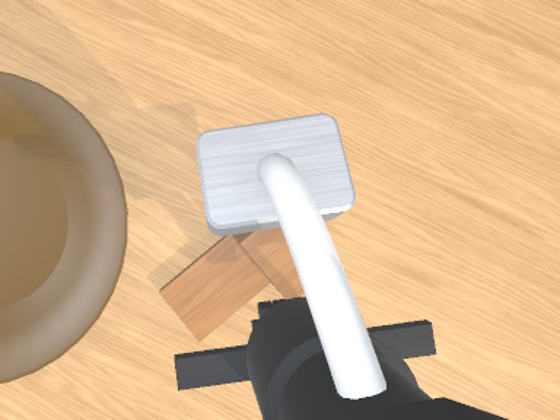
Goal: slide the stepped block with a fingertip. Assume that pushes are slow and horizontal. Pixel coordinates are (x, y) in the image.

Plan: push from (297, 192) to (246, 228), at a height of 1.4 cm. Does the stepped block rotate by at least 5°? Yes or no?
Yes
